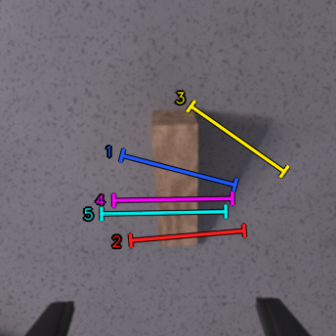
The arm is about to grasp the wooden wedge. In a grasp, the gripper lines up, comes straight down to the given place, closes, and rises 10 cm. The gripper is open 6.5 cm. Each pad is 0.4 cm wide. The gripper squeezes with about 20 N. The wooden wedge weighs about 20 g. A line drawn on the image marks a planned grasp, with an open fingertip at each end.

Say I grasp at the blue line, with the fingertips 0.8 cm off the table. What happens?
It's held firmly, and lifts cleanly.
